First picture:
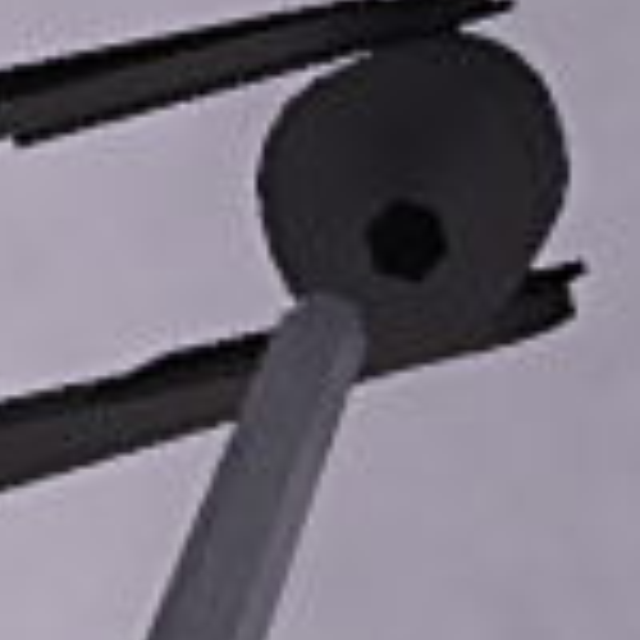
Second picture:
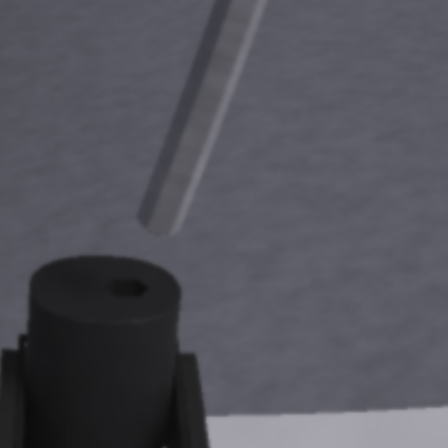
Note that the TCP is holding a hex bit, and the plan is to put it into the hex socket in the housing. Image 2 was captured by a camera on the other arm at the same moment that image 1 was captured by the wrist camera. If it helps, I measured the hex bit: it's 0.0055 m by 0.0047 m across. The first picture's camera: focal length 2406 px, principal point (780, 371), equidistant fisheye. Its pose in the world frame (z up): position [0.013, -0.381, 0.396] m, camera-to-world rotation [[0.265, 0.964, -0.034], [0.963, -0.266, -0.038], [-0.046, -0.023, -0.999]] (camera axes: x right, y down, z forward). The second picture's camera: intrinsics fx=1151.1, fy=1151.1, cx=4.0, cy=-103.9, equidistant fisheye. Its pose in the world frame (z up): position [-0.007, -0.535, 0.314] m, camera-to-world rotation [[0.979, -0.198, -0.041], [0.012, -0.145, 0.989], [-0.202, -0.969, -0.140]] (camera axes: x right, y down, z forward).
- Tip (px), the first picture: (324, 328)
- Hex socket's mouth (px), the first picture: (406, 241)
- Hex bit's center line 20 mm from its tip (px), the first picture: (261, 491)
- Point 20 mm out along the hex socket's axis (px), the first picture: (357, 293)
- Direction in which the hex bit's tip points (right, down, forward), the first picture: [0.00, -0.45, 0.89]
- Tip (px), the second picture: (157, 226)
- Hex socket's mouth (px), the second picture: (126, 287)
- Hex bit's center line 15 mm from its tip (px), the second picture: (199, 114)
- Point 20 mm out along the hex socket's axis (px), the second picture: (136, 138)
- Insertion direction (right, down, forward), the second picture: [-0.03, 0.99, 0.15]
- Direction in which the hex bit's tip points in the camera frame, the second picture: [-0.27, 0.93, 0.23]
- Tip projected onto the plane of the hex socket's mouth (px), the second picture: (150, 304)
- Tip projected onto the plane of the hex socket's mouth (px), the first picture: (352, 297)
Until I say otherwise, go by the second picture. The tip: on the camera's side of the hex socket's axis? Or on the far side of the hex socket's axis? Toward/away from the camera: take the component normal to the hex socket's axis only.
Camera's side
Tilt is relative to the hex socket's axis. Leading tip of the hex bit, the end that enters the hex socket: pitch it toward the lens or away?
Toward the lens
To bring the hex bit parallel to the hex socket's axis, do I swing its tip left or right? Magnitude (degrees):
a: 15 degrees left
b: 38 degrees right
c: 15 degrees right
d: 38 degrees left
c
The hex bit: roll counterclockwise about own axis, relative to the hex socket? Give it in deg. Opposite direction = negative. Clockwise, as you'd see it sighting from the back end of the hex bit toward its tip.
-4
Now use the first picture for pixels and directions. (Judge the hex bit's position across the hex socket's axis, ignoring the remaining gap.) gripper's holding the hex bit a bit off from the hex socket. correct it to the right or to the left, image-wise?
to the right
